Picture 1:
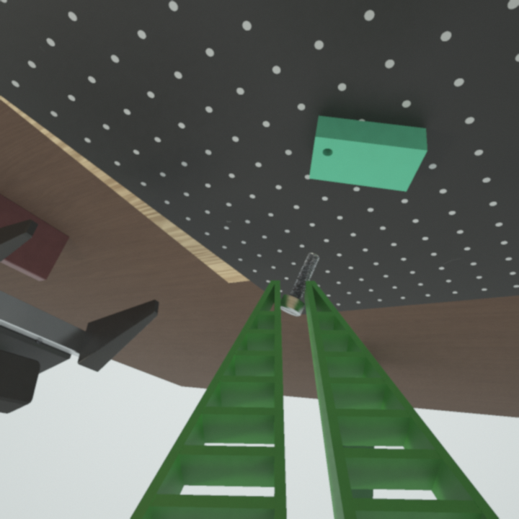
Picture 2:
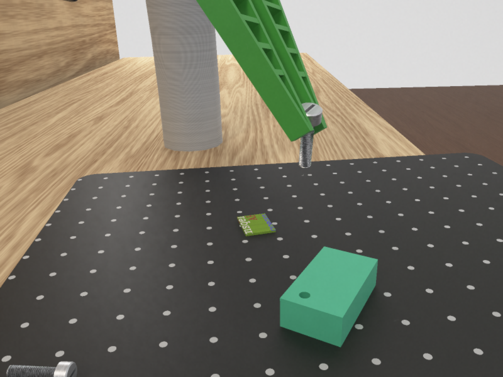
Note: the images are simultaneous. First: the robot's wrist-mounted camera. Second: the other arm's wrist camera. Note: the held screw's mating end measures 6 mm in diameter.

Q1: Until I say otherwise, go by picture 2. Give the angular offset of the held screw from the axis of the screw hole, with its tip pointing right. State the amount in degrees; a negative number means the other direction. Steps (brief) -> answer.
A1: Tip at [304, 164]
30 mm back along its center line: [309, 110]
If it were straight, that would be at [305, 102]
The difference has a component of 3.7 px right
At about 2.24 px/mm, that's 3.7 / 2.24 = 1.7 mm
Its rear end leans asin(1.7 / 30) = 3° that way, so its tip points left
Answer: -3
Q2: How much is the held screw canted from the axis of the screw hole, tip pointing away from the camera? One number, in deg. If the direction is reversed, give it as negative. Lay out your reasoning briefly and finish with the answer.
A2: If it were straight, the held screw would be seen about 71° from end-on
It's seen about 53° from end-on
Its rear end leans 71 - 53 = 18° closer to the camera, so its tip points farther from the camera
Answer: +18
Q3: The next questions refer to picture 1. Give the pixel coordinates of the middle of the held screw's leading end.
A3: [314, 255]
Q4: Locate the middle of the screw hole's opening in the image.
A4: [327, 152]
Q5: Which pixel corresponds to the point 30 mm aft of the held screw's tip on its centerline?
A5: [289, 309]
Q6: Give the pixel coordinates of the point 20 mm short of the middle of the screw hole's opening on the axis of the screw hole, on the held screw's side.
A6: [324, 176]
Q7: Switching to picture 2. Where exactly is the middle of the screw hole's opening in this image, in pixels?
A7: [304, 295]
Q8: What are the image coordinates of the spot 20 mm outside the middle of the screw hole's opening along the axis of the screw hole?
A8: [305, 263]
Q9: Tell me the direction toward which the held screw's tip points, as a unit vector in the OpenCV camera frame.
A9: [0.01, 0.77, 0.64]
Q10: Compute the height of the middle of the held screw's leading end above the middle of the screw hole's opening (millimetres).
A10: 74.6 mm
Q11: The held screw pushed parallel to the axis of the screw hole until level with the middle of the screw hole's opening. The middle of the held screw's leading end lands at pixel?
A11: [302, 294]
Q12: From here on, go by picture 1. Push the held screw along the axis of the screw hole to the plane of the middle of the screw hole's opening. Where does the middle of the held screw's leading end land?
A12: [327, 150]
